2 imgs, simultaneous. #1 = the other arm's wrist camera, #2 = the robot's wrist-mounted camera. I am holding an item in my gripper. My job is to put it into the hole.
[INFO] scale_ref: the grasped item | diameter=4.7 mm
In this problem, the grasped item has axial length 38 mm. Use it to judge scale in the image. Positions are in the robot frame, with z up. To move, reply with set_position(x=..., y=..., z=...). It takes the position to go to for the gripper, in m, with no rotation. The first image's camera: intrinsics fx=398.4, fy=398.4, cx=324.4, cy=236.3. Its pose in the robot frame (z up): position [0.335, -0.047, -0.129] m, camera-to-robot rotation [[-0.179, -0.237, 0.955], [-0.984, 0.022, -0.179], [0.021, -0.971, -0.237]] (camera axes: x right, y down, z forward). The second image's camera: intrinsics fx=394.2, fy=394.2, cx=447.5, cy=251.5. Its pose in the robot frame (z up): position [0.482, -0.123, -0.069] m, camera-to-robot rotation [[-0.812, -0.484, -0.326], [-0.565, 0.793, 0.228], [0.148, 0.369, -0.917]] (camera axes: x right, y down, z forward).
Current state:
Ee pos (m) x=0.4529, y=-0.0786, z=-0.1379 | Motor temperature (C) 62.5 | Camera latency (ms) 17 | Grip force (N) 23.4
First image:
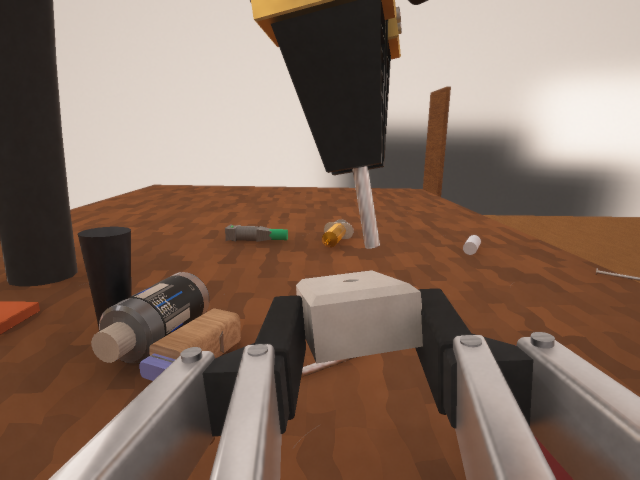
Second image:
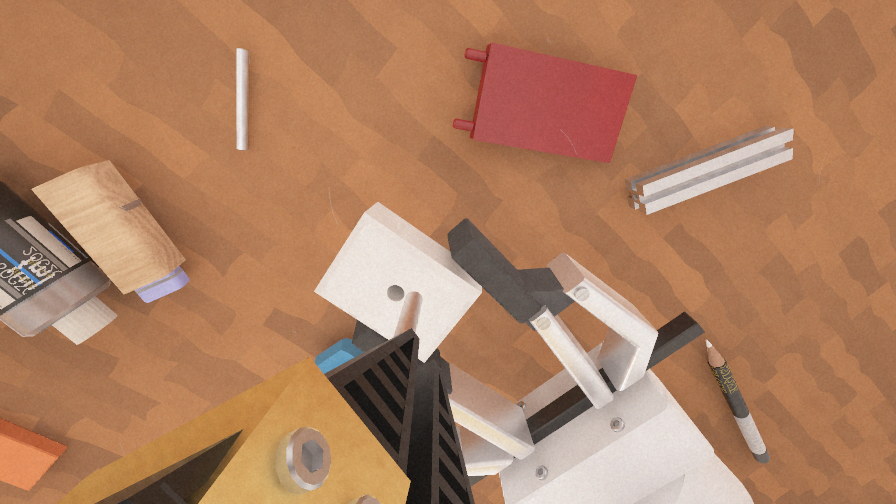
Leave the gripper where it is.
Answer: set_position(x=0.4529, y=-0.0786, z=-0.1379)
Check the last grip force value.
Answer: 23.4 N
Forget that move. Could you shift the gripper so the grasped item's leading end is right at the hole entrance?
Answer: set_position(x=0.4545, y=-0.0725, z=-0.1493)
